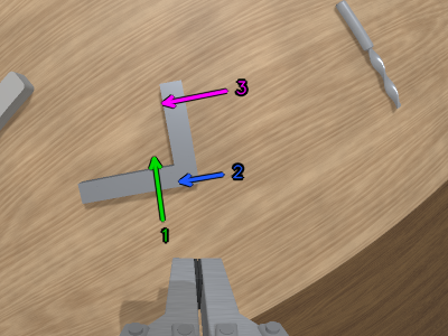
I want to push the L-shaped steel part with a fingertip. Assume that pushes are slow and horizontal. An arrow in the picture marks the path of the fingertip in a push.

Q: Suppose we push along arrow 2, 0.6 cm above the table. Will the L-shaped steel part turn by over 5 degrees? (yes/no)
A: yes
